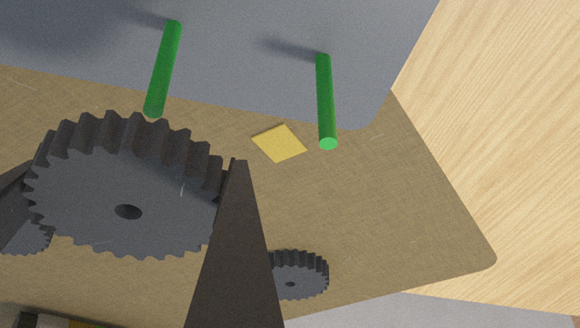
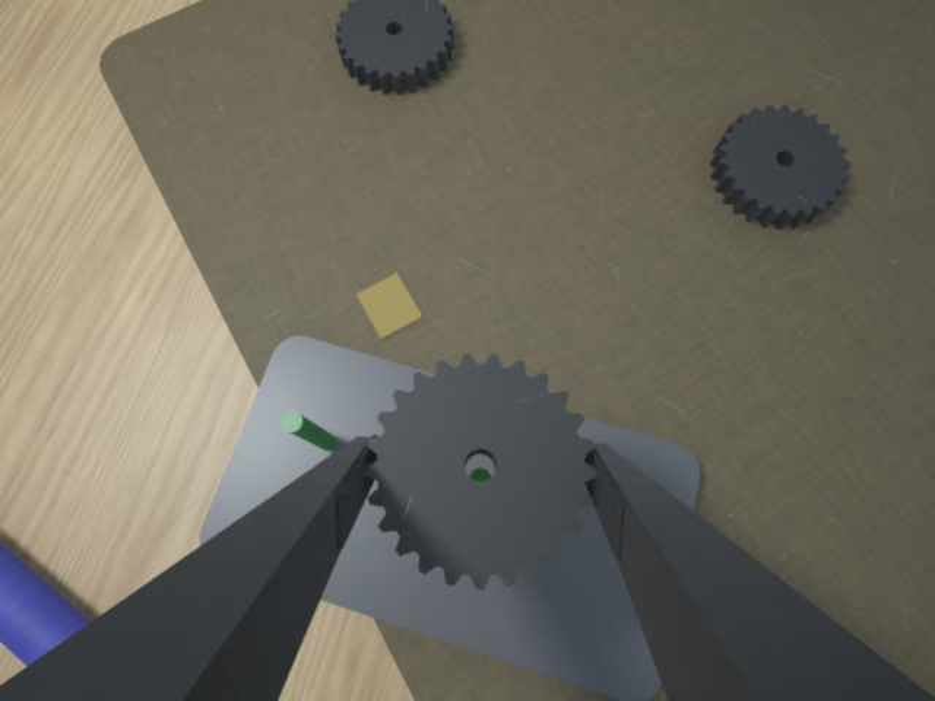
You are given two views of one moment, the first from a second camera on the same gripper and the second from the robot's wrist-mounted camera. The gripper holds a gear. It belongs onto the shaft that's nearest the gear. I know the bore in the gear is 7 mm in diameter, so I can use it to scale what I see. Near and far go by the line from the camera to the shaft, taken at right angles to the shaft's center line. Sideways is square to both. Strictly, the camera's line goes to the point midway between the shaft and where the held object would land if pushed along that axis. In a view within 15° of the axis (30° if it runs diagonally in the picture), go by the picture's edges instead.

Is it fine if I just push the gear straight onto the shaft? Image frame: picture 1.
Yes. It's lined up and straight, so guide it straight on.
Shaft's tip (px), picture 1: [152, 111]
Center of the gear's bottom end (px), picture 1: [137, 177]
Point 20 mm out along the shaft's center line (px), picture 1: [139, 163]
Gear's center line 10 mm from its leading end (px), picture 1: [129, 207]
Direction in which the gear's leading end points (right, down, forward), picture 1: [0.01, -0.77, 0.64]
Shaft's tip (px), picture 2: [480, 479]
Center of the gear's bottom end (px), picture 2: [480, 469]
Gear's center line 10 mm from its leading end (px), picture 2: [480, 465]
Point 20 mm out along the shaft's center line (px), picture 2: [480, 472]
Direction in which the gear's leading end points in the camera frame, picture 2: [0.01, 0.29, 0.96]
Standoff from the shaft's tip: 24.5 mm
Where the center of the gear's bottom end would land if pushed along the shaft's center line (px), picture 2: [479, 477]
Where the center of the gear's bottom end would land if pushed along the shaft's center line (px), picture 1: [153, 112]

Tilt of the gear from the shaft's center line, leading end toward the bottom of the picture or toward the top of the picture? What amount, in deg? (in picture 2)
0°
